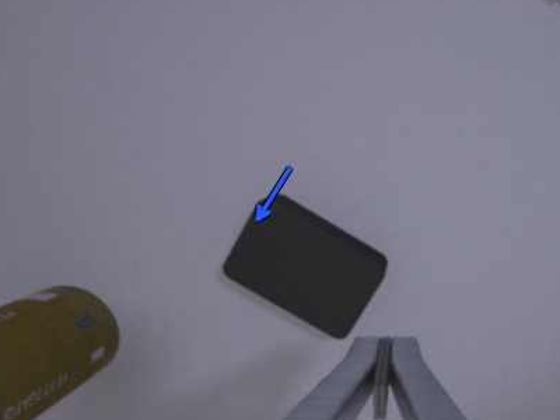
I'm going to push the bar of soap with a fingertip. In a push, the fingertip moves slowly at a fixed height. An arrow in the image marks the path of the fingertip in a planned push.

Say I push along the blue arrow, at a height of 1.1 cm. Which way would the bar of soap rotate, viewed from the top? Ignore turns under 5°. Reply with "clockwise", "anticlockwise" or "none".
anticlockwise
